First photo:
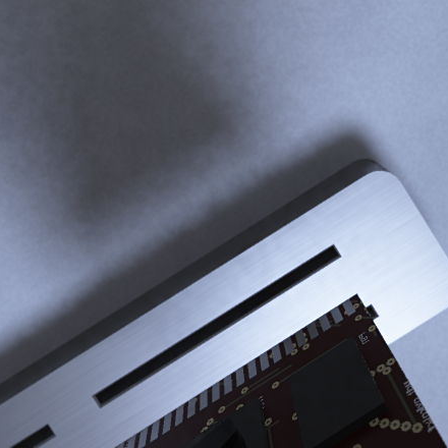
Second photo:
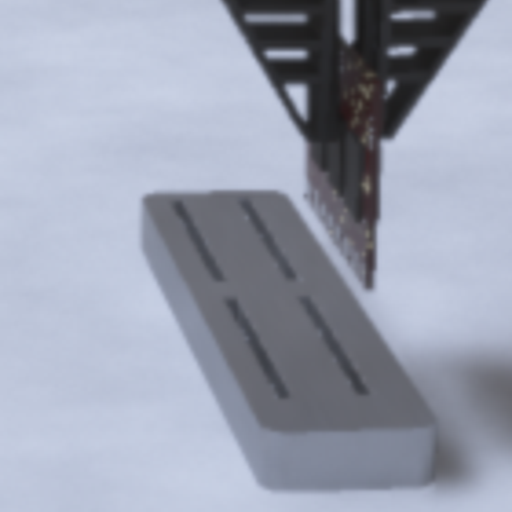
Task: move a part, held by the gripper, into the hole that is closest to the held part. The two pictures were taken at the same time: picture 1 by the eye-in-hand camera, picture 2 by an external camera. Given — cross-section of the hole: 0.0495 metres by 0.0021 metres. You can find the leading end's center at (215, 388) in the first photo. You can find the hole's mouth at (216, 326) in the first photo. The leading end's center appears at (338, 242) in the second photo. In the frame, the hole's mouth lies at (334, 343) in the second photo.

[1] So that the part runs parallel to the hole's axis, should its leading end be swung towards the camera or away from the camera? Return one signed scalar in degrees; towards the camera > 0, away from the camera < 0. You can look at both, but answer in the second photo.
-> 0.6
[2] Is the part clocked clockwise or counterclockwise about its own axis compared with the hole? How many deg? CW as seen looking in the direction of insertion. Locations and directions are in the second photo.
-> 0.0°
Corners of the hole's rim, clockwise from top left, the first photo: (94, 396), (332, 246), (339, 256), (100, 405)
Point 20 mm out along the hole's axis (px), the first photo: (216, 402)
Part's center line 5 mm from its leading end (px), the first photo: (215, 412)
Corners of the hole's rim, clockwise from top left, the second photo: (298, 296), (310, 296), (372, 393), (359, 394)
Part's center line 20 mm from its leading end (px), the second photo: (342, 124)
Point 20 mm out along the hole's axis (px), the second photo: (337, 226)
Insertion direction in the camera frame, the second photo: [0.00, 0.96, 0.28]
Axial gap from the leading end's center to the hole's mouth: 17.2 mm
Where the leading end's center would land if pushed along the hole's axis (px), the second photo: (334, 343)
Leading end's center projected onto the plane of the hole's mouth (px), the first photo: (215, 325)
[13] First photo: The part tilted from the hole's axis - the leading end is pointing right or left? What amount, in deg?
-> 0.6° left
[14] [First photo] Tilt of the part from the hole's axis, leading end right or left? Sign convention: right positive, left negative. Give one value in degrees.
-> -0.6
